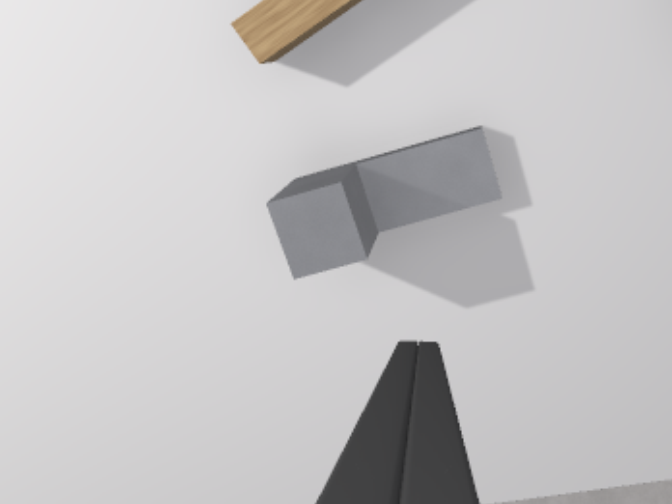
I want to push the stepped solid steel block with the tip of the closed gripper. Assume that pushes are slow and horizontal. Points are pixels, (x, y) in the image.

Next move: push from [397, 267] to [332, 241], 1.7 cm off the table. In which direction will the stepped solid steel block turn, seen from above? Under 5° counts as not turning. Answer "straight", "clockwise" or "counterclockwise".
clockwise

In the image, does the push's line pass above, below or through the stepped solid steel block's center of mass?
Below it

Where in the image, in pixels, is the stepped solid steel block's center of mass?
[357, 205]
